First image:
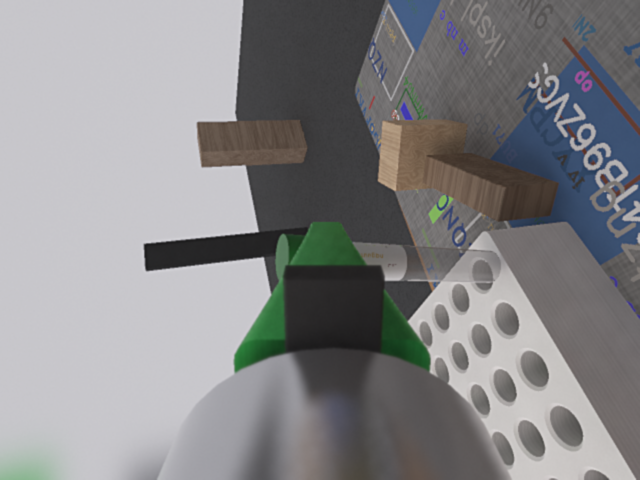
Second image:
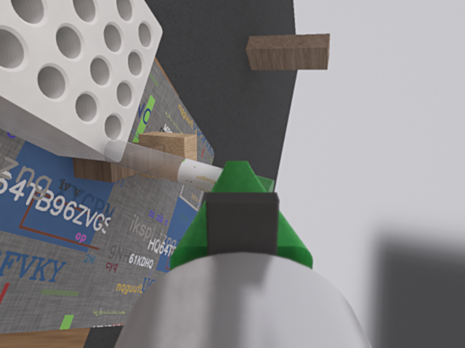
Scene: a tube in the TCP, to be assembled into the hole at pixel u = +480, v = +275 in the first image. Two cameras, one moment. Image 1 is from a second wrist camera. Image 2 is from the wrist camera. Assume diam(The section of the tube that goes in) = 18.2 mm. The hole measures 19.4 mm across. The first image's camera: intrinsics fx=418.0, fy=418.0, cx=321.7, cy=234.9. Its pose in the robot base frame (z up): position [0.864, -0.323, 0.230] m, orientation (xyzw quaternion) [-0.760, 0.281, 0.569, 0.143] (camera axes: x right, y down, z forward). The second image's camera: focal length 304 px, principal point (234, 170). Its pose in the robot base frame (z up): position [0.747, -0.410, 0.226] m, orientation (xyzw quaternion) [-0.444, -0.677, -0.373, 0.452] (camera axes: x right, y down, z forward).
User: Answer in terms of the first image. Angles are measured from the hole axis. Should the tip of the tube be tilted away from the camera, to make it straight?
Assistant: No
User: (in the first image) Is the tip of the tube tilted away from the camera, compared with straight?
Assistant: Yes
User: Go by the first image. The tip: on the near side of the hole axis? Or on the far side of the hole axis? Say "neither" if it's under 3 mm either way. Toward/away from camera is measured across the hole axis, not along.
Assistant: near side
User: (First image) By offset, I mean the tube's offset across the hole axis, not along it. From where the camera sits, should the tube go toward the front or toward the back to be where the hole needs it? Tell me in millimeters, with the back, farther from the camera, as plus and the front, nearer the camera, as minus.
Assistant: +22 mm
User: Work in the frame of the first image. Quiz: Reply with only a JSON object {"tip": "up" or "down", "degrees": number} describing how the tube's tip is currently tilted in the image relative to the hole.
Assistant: {"tip": "down", "degrees": 9}
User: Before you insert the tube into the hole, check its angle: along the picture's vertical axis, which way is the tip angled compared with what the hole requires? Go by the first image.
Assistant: Down
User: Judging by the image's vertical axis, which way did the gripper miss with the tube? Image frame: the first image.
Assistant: Up
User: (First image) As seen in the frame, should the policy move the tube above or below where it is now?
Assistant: Below
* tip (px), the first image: (490, 266)
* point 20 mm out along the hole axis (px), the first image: (452, 279)
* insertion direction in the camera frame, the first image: [0.94, -0.10, 0.31]
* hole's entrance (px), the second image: (114, 127)
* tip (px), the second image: (111, 150)
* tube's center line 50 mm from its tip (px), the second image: (170, 167)
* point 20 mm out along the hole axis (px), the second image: (136, 128)
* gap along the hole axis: 9 mm
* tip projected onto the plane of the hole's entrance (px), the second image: (101, 149)
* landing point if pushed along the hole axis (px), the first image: (503, 264)
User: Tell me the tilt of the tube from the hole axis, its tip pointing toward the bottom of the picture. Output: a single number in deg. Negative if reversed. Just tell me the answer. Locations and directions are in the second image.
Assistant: -9
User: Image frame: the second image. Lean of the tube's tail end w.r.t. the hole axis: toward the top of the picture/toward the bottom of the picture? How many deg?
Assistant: down, 9 degrees
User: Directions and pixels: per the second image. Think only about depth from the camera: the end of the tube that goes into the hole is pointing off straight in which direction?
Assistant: Toward the camera
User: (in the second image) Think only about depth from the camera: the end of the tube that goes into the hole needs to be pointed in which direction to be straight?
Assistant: Away from the camera
